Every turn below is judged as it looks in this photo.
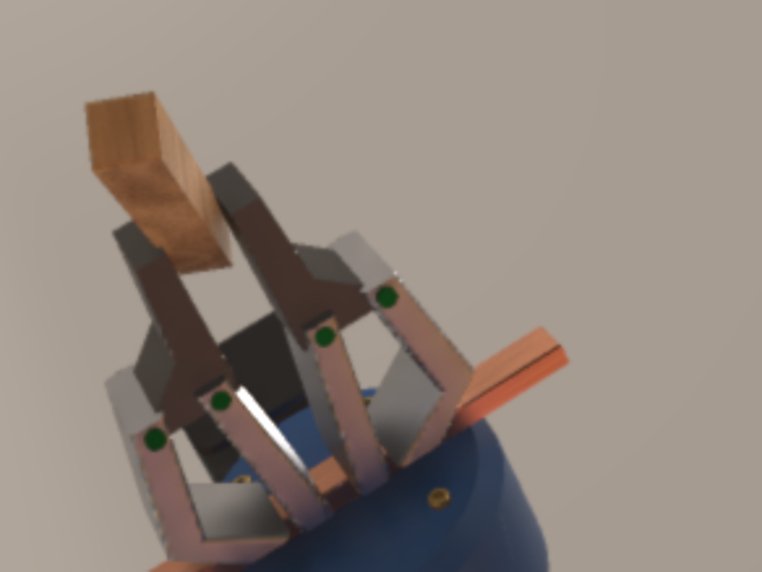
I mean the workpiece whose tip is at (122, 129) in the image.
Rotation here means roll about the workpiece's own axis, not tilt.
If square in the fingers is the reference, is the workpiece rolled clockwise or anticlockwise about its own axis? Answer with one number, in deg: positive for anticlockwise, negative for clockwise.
-23
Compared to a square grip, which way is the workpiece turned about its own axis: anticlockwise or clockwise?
Clockwise
